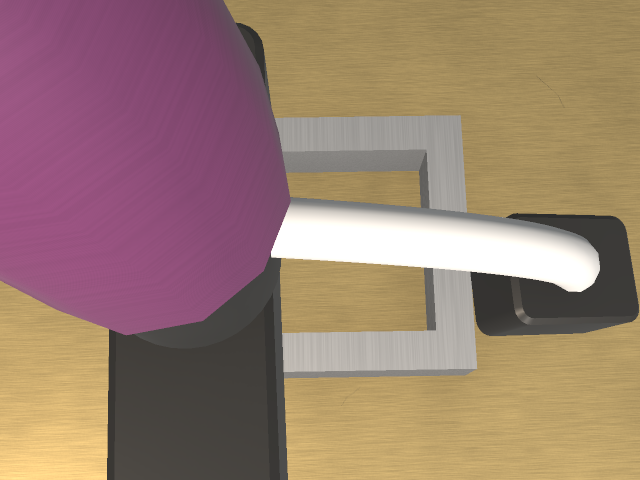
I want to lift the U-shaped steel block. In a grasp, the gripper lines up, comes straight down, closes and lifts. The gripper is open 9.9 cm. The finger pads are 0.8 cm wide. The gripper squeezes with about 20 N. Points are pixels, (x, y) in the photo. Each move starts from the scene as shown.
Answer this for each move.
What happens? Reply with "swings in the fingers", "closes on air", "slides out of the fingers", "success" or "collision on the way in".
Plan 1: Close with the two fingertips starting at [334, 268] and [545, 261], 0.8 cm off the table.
success
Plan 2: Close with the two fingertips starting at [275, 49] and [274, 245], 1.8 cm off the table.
swings in the fingers
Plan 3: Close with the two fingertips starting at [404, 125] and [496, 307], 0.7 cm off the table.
slides out of the fingers
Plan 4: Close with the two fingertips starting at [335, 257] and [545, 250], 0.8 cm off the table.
success
